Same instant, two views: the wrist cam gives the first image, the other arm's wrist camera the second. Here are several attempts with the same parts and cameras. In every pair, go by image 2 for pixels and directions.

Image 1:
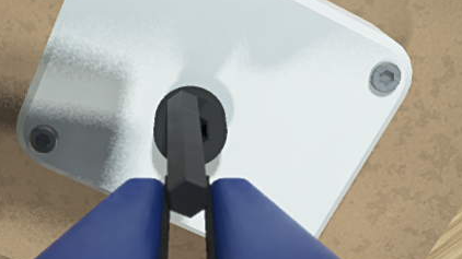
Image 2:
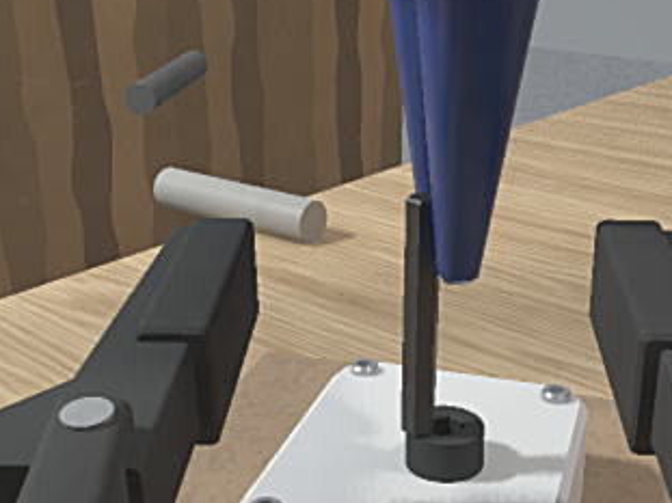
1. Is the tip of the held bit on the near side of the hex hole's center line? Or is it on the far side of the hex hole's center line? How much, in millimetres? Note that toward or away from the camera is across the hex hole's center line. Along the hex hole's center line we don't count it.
2 mm to the near side

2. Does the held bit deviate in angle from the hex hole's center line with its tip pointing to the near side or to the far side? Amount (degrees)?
1° to the near side

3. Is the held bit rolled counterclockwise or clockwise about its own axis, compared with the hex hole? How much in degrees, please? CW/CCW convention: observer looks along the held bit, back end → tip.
2° counterclockwise
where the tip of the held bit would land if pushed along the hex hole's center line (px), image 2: (417, 430)

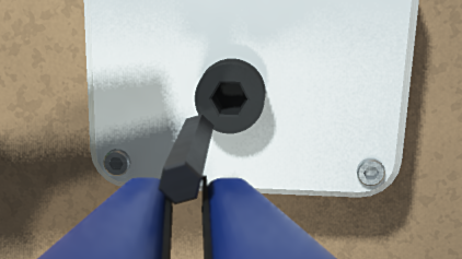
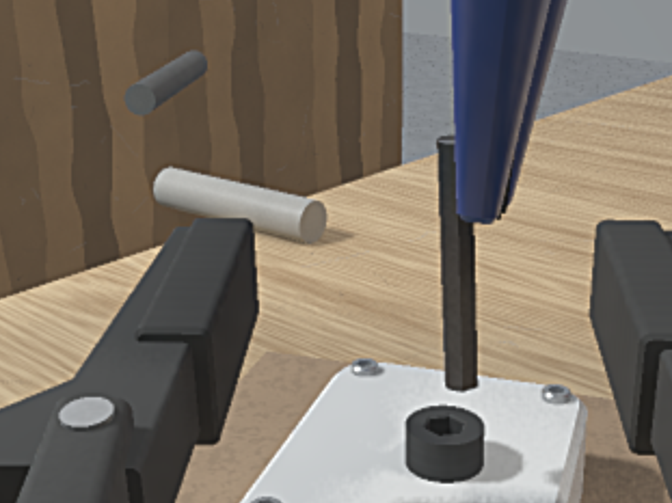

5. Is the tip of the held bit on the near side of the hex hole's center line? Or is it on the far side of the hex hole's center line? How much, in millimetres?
5 mm to the near side

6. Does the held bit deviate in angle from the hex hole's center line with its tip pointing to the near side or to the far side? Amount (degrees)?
3° to the near side

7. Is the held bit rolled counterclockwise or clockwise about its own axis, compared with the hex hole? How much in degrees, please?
17° counterclockwise
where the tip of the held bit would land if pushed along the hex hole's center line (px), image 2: (459, 442)

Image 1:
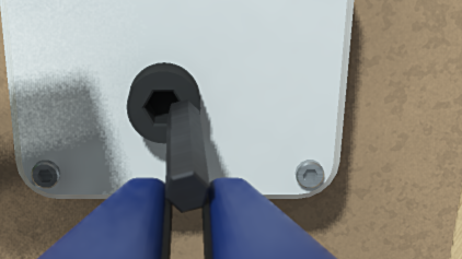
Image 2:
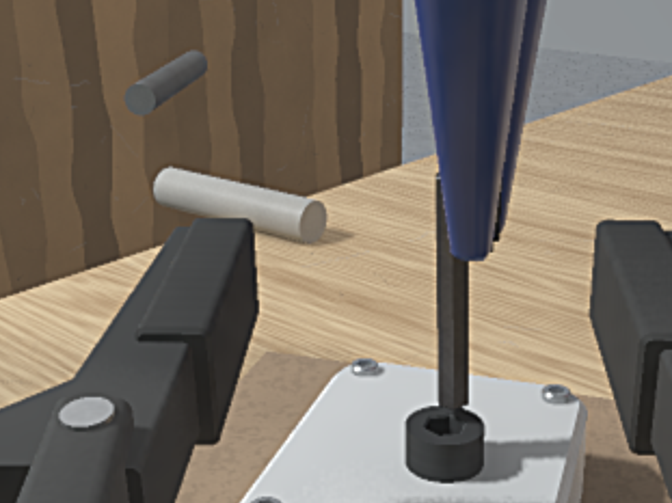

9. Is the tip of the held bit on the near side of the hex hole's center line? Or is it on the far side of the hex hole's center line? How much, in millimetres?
3 mm to the far side

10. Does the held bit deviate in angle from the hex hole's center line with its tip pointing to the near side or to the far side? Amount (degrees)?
1° to the near side

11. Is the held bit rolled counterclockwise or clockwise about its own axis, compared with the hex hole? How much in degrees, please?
15° counterclockwise
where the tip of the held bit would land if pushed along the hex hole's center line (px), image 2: (452, 415)
